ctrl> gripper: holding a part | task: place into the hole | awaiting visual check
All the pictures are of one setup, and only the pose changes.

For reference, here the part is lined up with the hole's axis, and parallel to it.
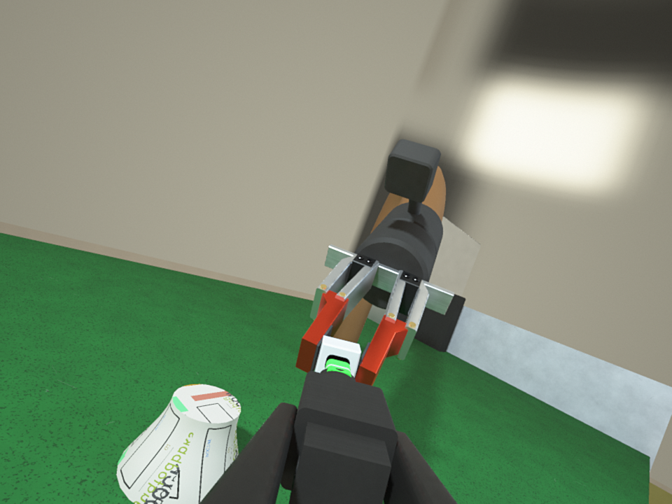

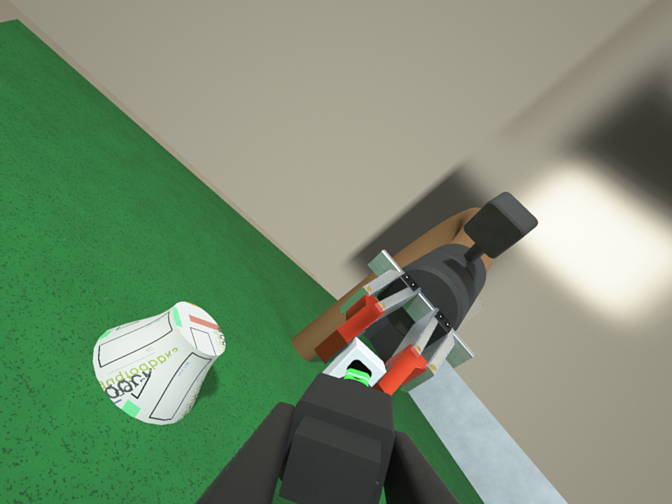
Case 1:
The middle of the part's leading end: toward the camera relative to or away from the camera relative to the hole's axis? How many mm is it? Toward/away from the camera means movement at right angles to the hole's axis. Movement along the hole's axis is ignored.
Away, 1 mm

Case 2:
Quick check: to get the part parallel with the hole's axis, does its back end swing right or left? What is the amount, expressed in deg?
Right, 6 degrees

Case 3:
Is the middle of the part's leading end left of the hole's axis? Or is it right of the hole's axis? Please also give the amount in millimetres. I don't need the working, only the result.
Left, 2 mm
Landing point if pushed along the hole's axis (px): (356, 374)
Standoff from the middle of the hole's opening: 6 mm

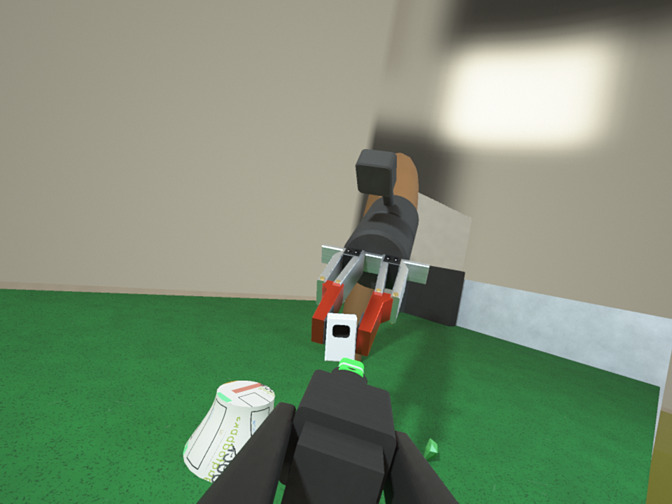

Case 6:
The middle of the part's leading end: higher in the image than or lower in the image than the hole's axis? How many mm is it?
Lower, 3 mm

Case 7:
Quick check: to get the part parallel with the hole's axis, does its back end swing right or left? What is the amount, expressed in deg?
Right, 6 degrees

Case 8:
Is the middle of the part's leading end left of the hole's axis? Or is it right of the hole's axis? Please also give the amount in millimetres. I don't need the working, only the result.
Right, 4 mm
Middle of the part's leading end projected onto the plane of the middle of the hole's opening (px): (346, 334)

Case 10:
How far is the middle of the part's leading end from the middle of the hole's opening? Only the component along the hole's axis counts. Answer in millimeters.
Unclear when looking along the axis: probably 53 to 79 mm. A look from the side would settle it.

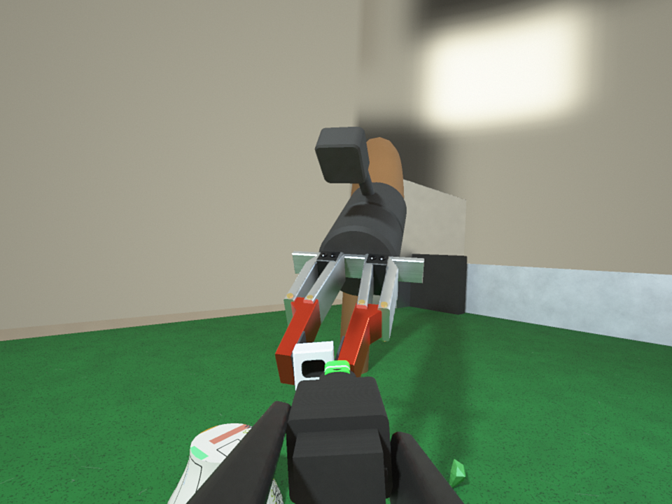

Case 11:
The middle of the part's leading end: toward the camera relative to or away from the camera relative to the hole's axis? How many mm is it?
Toward, 2 mm

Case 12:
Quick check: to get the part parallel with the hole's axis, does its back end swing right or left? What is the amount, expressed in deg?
0 degrees

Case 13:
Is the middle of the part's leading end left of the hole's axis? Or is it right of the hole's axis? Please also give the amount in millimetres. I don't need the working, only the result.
Right, 13 mm
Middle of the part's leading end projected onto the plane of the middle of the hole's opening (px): (337, 366)
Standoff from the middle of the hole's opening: 4 mm

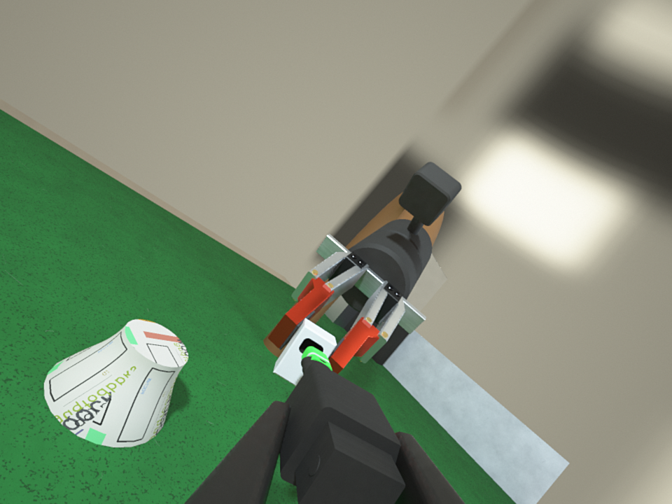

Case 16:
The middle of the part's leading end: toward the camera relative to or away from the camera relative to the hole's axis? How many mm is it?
Toward, 1 mm

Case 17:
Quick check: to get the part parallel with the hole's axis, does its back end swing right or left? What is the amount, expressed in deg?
Left, 6 degrees

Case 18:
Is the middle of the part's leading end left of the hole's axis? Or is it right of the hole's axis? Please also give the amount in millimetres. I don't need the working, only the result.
Right, 1 mm
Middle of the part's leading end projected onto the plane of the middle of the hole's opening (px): (313, 347)
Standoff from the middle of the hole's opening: 15 mm

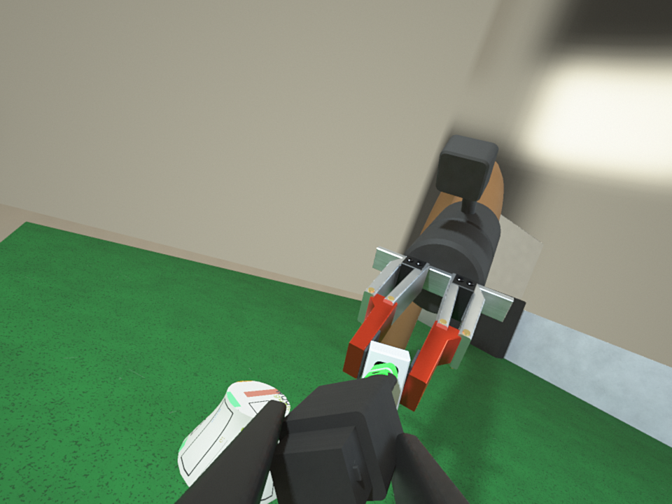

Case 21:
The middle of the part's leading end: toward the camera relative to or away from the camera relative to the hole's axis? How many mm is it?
Toward, 2 mm

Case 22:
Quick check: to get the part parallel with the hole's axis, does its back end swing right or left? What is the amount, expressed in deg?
Right, 13 degrees

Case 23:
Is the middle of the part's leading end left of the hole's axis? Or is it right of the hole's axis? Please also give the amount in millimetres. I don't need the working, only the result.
0 mm
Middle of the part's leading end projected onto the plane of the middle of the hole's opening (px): (385, 368)
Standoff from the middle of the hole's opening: 5 mm

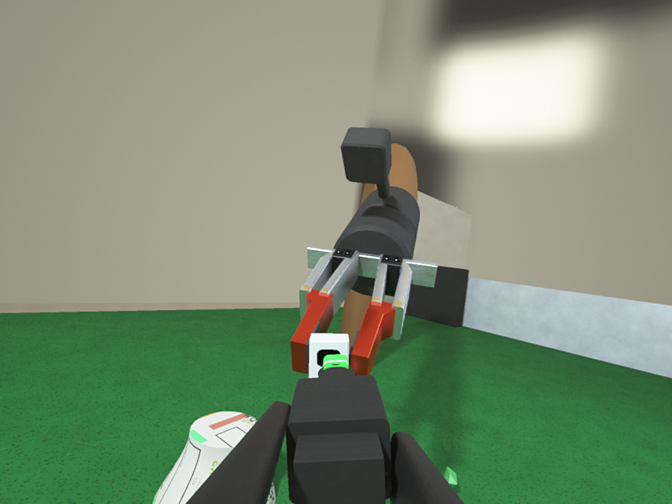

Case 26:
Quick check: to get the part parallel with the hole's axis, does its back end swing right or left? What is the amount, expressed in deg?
Left, 1 degree

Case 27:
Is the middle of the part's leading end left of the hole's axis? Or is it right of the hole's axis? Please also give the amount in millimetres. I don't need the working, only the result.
Right, 4 mm
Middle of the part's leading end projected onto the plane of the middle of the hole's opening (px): (335, 358)
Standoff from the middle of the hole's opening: 8 mm

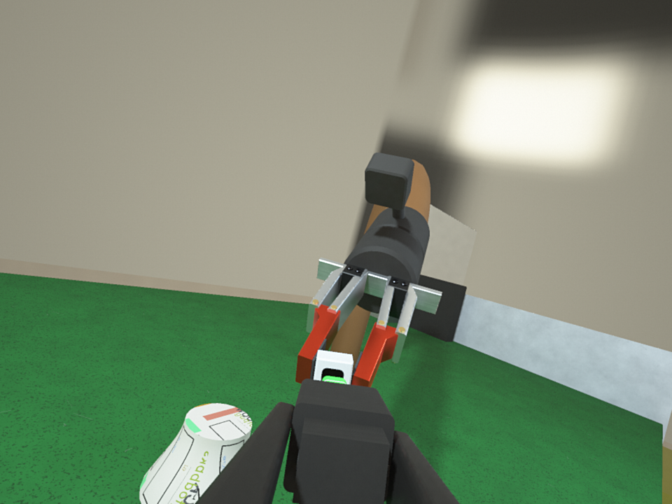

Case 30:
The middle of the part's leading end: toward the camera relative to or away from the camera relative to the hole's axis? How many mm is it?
Toward, 3 mm

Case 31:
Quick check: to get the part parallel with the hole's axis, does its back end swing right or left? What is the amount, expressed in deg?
Left, 1 degree

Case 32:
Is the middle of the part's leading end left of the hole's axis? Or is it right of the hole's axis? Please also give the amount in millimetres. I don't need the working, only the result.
Right, 1 mm
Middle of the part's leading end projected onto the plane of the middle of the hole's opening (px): (333, 371)
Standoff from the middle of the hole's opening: 21 mm
